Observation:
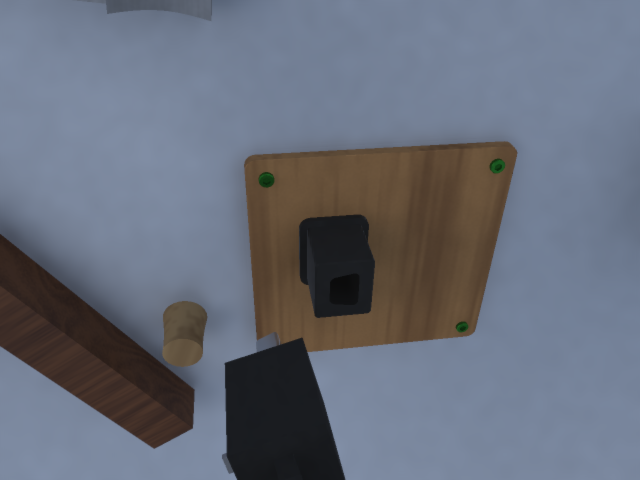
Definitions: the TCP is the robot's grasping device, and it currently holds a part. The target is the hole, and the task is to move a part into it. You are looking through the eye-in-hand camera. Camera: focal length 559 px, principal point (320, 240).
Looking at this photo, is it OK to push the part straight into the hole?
No. Swing the part's rear end 3° left and 13° away from the camera, pivoting on its leading end. Turn it 14° clockwise, as seen from its rear end. Shift the part 22.4 mm right and 14.6 mm toward the camera. Then guide it straight in.
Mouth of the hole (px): (344, 290)
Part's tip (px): (270, 348)
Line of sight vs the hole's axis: 42°
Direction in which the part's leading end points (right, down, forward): [-0.17, -0.36, 0.92]
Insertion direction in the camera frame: [-0.15, -0.57, 0.81]
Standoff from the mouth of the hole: 1.3 mm
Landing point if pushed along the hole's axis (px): (269, 344)
